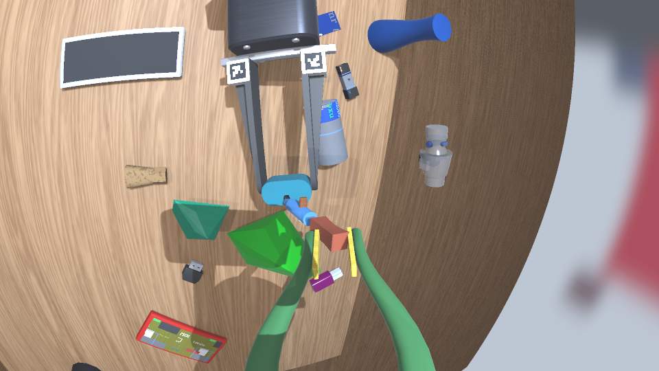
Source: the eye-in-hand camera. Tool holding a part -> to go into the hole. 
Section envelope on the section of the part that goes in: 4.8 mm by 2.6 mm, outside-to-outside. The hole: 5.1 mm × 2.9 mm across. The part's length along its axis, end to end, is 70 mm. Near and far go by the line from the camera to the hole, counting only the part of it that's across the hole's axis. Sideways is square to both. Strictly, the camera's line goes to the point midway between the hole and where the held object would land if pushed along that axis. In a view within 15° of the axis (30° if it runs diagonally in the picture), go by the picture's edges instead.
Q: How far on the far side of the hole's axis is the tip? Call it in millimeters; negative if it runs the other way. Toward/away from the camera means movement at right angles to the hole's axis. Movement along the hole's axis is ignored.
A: 0.6
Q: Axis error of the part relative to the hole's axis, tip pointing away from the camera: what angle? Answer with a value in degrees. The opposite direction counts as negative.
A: 14
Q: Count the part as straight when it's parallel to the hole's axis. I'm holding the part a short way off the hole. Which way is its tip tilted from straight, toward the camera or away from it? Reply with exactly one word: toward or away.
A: away
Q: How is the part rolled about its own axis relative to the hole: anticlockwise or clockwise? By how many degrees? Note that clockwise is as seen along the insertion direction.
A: Unclear from this view: probably between 23° clockwise and 15° anticlockwise. A closer look or another angle would help.
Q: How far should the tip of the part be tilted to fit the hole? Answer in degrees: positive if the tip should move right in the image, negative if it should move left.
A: +27°
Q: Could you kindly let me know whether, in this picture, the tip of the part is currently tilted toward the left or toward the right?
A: The tip is tilted toward the left.
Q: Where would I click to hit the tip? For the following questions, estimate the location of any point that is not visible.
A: (286, 200)
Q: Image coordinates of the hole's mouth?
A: (286, 197)
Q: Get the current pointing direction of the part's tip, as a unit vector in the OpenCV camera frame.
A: [-0.51, -0.25, 0.82]
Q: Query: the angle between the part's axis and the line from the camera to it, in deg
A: 29°
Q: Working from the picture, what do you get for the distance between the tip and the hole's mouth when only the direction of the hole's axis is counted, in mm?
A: 4.2 mm
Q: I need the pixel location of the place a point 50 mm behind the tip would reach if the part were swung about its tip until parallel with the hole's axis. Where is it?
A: (273, 233)
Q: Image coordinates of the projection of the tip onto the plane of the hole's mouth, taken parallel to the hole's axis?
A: (287, 198)
